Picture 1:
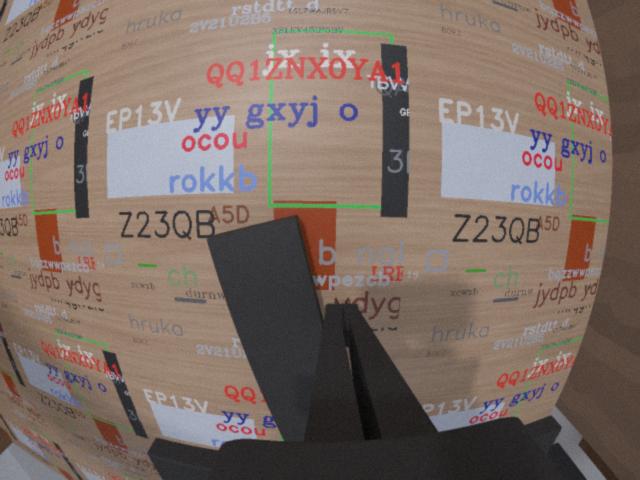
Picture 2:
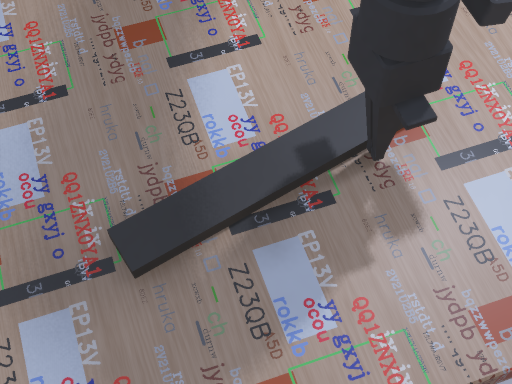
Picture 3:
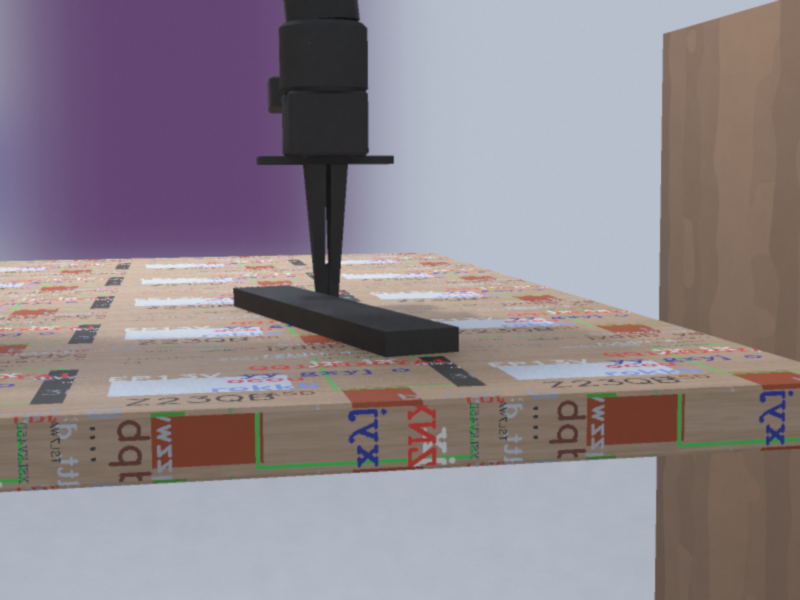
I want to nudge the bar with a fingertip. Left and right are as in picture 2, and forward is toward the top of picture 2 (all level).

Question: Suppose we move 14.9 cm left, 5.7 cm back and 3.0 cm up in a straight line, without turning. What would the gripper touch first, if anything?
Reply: The bar
